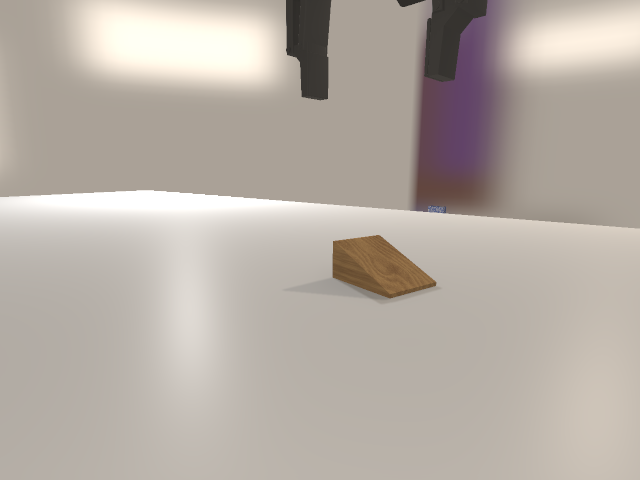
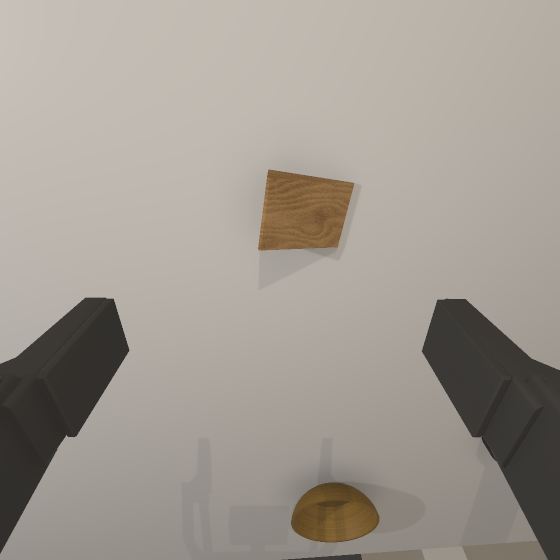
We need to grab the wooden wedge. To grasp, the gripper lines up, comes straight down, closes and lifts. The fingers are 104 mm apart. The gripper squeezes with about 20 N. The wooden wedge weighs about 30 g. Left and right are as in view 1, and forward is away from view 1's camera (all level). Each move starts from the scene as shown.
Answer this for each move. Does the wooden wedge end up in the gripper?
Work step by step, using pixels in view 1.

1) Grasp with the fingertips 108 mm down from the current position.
Open fingertips: [317, 226] and [422, 243]
Their height above the table: 34 mm
Way in: clear.
Between the pads: nothing. They close 5 mm short of it.
Answer: No

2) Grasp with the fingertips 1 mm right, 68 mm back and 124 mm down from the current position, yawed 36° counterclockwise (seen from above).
Open fingertips: [296, 272] and [464, 281]
Their height above the table: 19 mm
Way in: clear.
Between the pads: nothing. They close 29 mm to the side of it.
Answer: No
